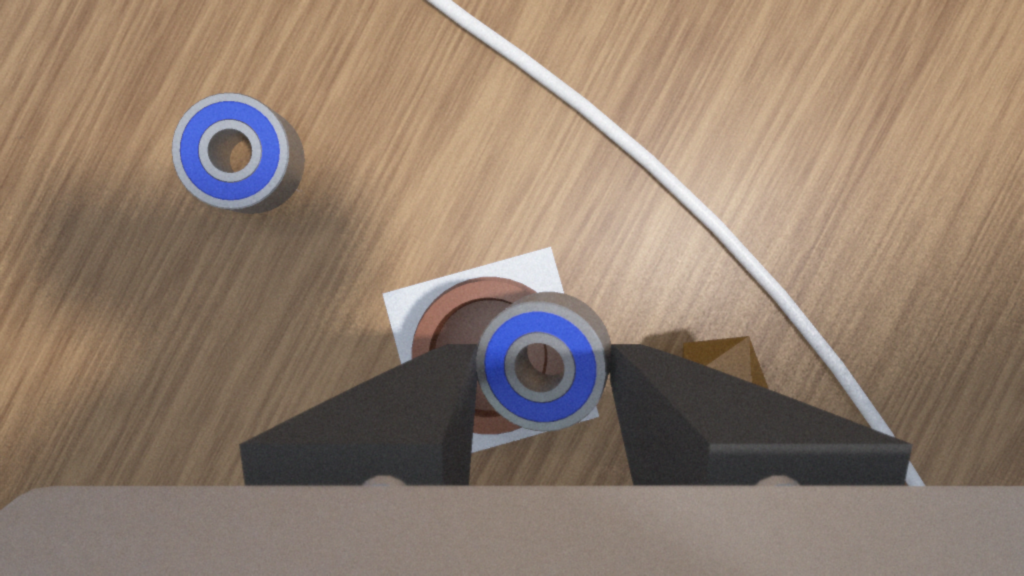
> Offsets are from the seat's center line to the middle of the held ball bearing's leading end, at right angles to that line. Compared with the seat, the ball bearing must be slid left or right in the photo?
Left

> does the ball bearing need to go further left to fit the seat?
yes

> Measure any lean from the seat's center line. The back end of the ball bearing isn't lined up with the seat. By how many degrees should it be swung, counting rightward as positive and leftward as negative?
+14°

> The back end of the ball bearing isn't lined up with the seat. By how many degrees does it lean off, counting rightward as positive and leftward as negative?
-14°

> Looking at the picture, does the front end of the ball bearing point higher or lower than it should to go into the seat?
higher

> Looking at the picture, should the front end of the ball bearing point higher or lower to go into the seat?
lower

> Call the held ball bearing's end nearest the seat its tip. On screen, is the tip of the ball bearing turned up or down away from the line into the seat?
up

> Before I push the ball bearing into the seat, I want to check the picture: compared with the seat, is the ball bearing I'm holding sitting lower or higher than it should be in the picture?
higher

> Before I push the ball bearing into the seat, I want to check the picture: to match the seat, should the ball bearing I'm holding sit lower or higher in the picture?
lower
